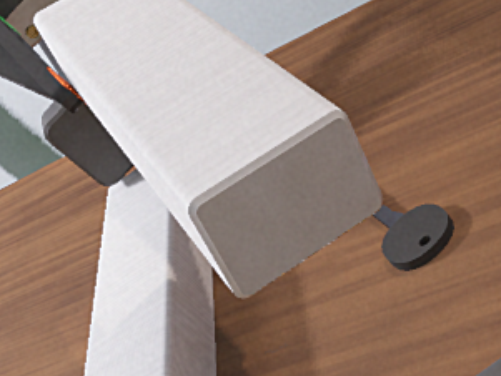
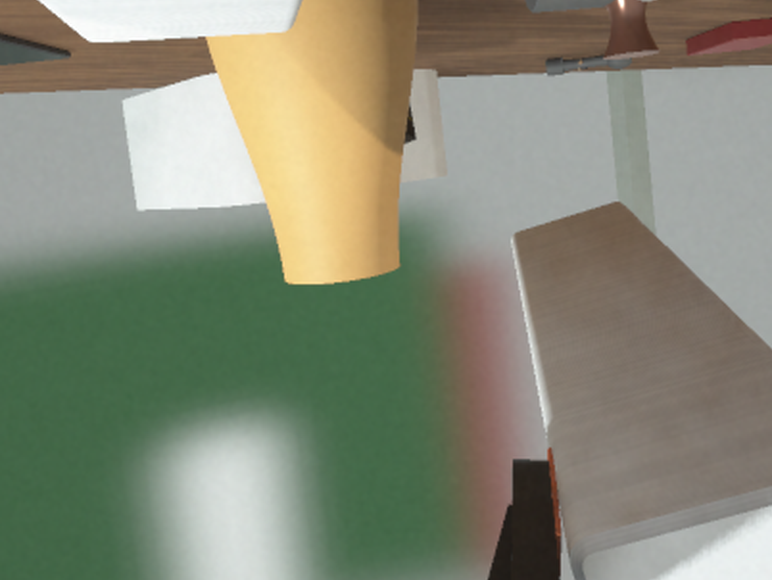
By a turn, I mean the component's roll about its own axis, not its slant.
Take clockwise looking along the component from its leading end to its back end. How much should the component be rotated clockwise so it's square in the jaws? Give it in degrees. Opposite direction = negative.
-19
